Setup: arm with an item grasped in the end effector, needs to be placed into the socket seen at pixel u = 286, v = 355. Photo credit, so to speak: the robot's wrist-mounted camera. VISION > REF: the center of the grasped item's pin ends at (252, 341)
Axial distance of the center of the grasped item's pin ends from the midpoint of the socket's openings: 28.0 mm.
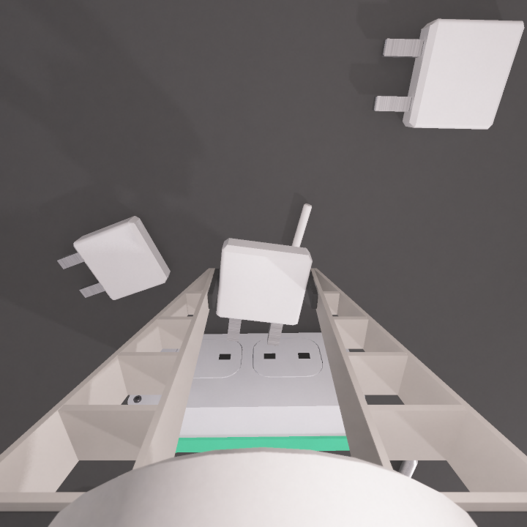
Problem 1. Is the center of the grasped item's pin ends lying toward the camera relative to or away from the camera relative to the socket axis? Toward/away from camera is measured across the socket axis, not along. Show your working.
Leading end at (252, 341), socket at (286, 355)
Gap along the axis ≈ 28.0 mm
Pushed straight in, it lands at (254, 378)
Its miss has a component of 22.2 px toward the camera
Scale that way ≈ 1.2 px/mm
Offset = 22.2 / 1.2 = 18.5 mm
Answer: Toward
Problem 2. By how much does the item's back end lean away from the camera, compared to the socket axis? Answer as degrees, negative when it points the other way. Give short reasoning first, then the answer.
Leading end at (252, 341)
50 mm back along its center line: (265, 260)
If it were straight, that would be at (249, 259)
The difference has a component of 0.4 px away from the camera
At about 0.93 px/mm, that's 0.4 / 0.93 = 0.4 mm
Its back end leans asin(0.4 / 50) = 0° that way
Answer: 0
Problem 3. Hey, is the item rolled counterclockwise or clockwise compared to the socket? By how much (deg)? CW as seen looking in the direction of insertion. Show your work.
Across its leading end, its midline runs from (227, 338) to (278, 344)
Matched to the socket, that would run from (227, 338) to (278, 344)
So it's rolled about 0°
Answer: 0°
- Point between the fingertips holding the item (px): (262, 274)
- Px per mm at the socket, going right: 1.6
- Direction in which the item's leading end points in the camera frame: [-0.14, 0.88, 0.46]
